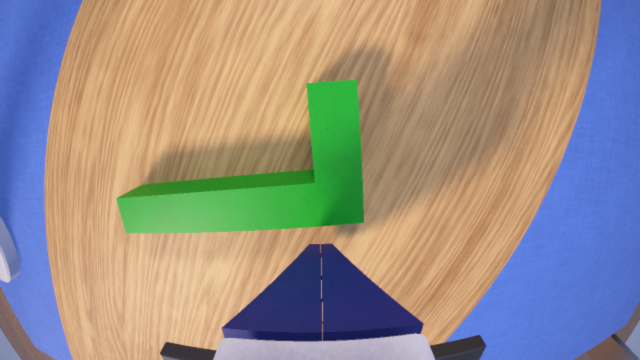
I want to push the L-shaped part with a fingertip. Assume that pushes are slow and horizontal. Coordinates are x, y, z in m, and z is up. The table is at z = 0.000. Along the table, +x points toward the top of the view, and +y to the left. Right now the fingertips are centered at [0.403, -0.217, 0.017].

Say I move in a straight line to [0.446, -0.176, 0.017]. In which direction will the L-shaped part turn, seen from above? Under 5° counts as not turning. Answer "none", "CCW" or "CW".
none

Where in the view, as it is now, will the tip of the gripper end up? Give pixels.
[231, 174]
